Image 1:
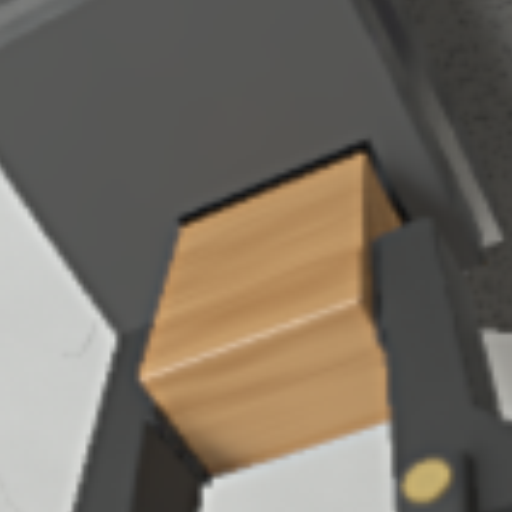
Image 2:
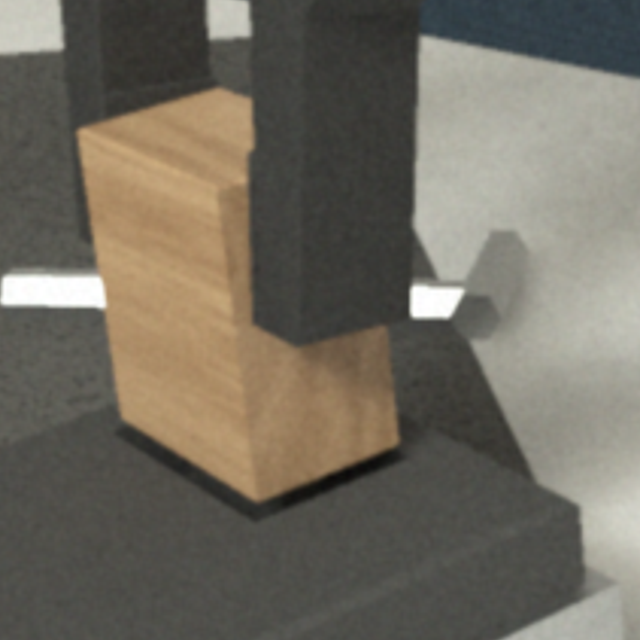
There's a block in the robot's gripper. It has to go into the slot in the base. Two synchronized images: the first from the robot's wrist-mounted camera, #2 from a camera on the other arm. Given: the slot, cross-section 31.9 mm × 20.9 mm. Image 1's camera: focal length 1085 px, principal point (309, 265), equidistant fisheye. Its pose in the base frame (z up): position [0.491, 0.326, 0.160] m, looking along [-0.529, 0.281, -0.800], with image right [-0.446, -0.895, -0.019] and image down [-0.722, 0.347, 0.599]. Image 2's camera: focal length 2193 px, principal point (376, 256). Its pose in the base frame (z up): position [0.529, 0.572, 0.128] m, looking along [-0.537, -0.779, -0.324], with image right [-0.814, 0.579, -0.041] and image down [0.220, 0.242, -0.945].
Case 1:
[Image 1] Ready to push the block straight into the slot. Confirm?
Yes. It's lined up and straight, so slide it straight in.

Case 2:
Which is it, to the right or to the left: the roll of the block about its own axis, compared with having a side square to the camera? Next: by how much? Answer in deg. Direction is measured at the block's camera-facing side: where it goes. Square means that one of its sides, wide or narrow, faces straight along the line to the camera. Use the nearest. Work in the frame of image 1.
left, 32°
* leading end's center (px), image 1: (299, 240)
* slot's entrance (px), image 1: (301, 234)
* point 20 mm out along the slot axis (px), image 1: (292, 311)
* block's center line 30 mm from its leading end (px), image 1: (284, 365)
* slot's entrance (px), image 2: (256, 444)
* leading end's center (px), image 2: (256, 433)
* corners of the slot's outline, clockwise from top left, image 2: (110, 432), (258, 376), (411, 457), (254, 522)
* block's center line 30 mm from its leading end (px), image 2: (225, 187)
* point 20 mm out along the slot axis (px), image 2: (235, 283)
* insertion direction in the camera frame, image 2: [0.10, 0.93, 0.36]
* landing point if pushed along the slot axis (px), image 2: (258, 444)
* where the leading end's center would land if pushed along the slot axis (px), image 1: (300, 235)
